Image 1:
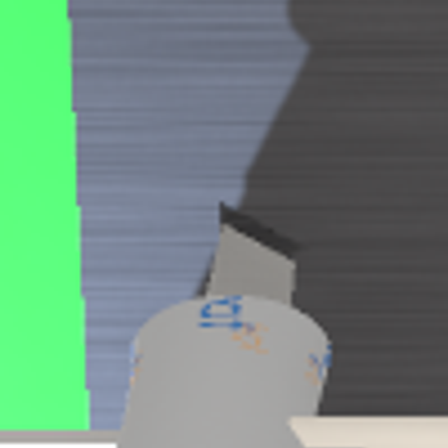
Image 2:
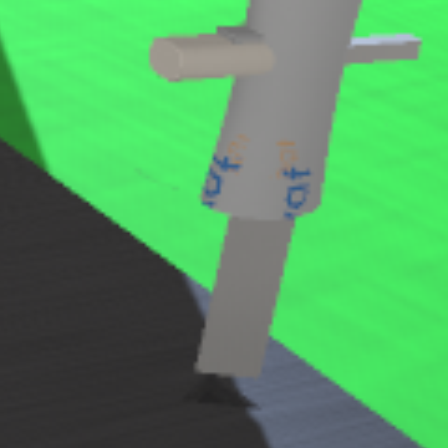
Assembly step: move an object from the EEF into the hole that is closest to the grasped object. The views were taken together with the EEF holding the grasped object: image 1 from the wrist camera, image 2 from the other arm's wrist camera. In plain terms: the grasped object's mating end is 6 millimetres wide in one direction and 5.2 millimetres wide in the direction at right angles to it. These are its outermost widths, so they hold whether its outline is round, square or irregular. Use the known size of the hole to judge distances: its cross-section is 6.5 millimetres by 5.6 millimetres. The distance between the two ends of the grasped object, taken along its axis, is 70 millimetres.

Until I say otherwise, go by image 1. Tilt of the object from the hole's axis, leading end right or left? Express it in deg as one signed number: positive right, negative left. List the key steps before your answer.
Leading end at x=247, y=261
20 mm back along its center line: x=227, y=375
If it were straight, that would be at x=227, y=375
The difference has a component of 0.0 px right
At about 16.32 px/mm, that's 0.0 / 16.32 = 0.0 mm
Its back end leans asin(0.0 / 20) = 0° that way
Answer: 0

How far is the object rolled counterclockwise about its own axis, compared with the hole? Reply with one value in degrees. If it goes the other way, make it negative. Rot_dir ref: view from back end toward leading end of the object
0

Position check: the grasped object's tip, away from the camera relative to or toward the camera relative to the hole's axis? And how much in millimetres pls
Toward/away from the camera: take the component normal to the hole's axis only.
0.0 mm

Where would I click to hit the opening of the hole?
x=250, y=248

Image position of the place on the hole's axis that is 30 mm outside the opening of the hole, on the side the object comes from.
x=218, y=428

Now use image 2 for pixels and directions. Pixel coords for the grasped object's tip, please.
x=224, y=366

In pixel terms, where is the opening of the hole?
x=218, y=392

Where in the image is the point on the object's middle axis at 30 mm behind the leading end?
x=292, y=58

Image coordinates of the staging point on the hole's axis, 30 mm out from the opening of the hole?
x=286, y=88

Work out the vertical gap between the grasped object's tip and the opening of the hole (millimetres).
2.7 mm

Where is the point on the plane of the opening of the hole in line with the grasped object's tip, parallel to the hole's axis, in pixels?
x=218, y=392

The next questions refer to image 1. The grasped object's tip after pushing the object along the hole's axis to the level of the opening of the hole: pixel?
x=250, y=248

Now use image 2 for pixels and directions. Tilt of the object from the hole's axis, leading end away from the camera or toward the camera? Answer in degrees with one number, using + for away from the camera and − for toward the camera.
0

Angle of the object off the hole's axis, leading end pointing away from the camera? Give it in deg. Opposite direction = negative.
0
